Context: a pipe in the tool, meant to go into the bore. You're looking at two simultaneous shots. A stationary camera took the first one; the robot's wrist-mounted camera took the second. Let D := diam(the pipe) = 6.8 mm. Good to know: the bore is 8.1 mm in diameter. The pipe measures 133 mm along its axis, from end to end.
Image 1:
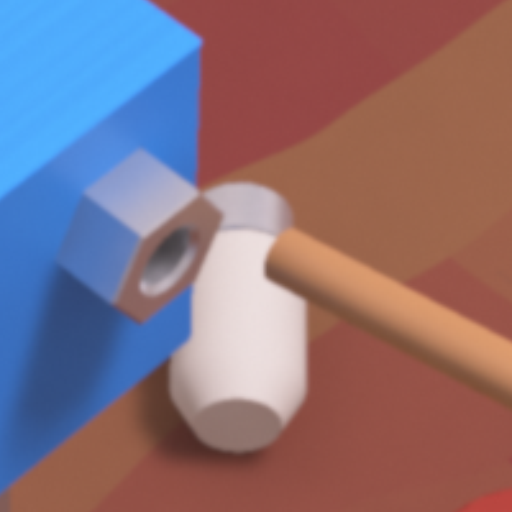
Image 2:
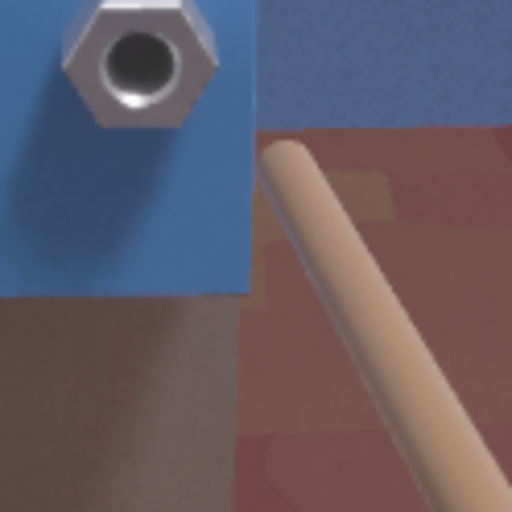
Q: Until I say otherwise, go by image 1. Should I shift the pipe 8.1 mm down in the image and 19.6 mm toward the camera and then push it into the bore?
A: Not yet. Swing the pipe's back end 8° down in the image and 3° away from the camera, pivoting on its tip. Then make that move, and guide it straight in.
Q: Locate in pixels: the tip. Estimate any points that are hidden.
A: (280, 254)
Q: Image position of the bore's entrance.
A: (170, 260)
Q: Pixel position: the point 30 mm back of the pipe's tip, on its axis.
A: (487, 363)
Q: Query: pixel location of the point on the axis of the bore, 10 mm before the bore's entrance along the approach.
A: (234, 308)
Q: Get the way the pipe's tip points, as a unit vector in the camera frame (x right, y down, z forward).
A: [-0.75, -0.46, 0.47]
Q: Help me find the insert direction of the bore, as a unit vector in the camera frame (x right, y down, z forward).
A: [-0.70, -0.58, 0.42]
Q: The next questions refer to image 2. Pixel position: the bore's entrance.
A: (140, 67)
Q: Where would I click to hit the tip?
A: (284, 167)
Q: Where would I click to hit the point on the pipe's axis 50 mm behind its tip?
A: (375, 329)
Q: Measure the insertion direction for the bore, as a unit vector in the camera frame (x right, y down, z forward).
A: [-0.02, -0.31, 0.95]
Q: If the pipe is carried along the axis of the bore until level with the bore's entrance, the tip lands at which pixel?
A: (283, 161)
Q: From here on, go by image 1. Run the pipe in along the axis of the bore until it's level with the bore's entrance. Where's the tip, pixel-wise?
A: (269, 246)
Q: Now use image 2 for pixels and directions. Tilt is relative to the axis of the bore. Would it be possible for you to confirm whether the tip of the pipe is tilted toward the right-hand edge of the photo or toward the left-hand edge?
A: It is tilted toward the left-hand edge.
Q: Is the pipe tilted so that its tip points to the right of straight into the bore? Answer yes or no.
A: no
